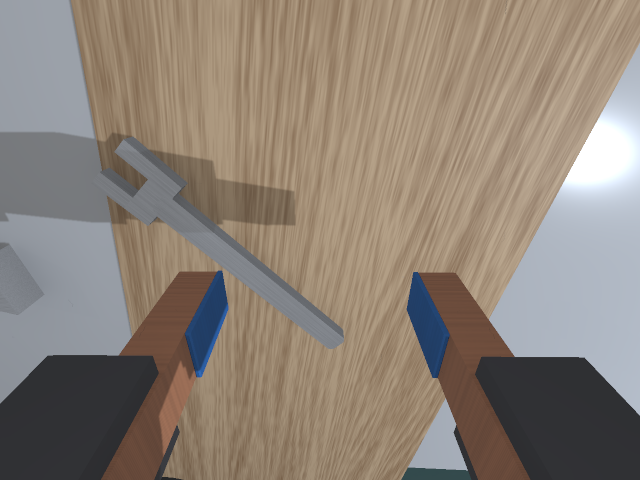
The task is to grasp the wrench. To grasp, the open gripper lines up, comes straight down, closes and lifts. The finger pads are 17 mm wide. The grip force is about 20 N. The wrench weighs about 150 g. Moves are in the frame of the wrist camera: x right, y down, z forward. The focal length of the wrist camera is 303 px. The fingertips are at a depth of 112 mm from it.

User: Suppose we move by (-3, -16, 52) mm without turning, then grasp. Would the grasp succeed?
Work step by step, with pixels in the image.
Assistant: Open fingertips: (250, 245) and (375, 246)
Their height above the table: 4 mm
Way in: a finger hits the wrench at (248, 261).
Answer: No.

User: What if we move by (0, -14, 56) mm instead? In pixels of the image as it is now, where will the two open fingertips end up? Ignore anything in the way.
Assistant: (257, 248) and (379, 249)

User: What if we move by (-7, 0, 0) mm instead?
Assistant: (207, 289) and (391, 290)

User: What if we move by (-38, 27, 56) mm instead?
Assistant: (189, 322) and (311, 322)

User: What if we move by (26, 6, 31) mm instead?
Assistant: (301, 291) and (445, 292)
